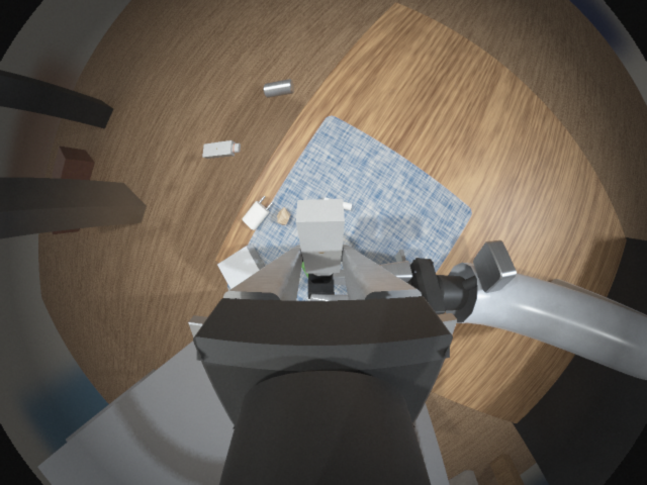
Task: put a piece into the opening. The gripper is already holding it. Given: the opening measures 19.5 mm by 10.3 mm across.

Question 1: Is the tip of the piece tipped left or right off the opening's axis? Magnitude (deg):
right, 1°

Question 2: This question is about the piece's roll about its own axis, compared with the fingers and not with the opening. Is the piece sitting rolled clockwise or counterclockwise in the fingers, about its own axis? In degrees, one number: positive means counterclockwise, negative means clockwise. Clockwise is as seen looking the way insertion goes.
0

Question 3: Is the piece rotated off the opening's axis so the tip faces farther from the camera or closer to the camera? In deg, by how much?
farther, 4°

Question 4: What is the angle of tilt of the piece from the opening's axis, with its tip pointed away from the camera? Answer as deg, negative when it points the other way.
+4

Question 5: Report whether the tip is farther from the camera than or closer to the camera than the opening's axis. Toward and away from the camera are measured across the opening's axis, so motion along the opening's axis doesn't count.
farther

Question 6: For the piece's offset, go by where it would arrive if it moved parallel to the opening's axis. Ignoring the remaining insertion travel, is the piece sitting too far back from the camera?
Yes.

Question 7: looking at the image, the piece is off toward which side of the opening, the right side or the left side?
the right side
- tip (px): x=322, y=271
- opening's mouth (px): x=320, y=278
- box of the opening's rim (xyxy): [310, 273, 331, 283]
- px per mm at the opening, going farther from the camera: 1.0
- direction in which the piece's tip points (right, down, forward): [0.02, 0.54, 0.84]
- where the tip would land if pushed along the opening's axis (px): x=322, y=273
